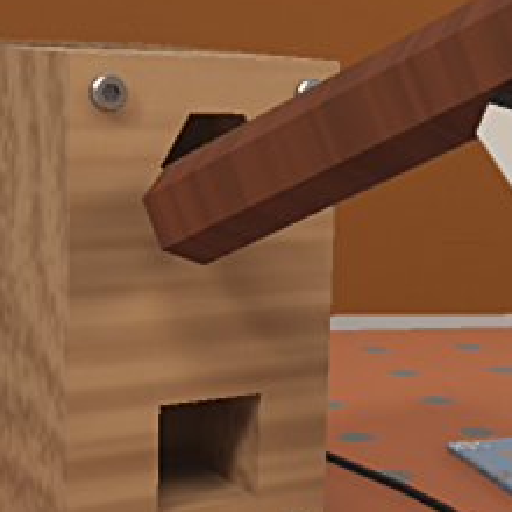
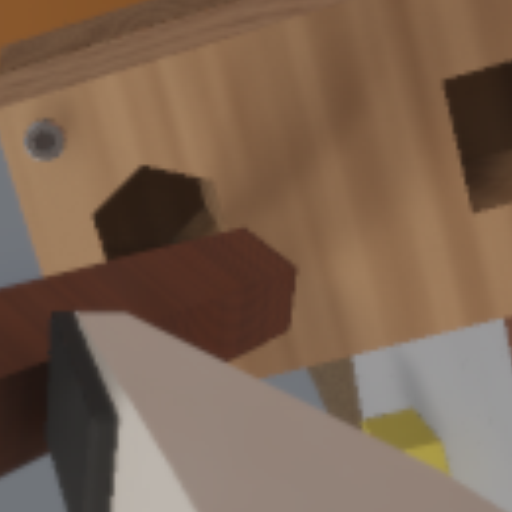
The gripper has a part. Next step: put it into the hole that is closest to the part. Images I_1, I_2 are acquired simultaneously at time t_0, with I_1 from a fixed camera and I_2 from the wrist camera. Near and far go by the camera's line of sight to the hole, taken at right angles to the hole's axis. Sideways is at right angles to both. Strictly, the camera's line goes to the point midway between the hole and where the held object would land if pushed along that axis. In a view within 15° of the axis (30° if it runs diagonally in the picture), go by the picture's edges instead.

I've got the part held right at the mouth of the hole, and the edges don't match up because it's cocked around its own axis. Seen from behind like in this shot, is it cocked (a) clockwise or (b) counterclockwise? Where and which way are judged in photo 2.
a
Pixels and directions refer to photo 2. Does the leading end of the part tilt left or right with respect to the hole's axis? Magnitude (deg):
Right, 21.6°
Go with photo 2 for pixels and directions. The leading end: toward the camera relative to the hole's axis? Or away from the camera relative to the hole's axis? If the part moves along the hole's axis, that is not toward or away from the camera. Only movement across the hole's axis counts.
Away
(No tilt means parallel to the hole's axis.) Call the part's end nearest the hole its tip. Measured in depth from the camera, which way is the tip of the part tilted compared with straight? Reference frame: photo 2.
Away from the camera
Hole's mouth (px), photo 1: (216, 165)
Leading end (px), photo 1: (183, 216)
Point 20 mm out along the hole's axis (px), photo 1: (279, 179)
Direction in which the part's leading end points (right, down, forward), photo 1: [-0.74, 0.31, 0.59]
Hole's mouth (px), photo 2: (161, 230)
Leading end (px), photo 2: (239, 288)
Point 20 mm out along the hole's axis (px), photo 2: (181, 277)
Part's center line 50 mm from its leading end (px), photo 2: (47, 360)
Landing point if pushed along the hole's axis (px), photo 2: (230, 274)
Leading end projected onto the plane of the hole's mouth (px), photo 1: (165, 211)
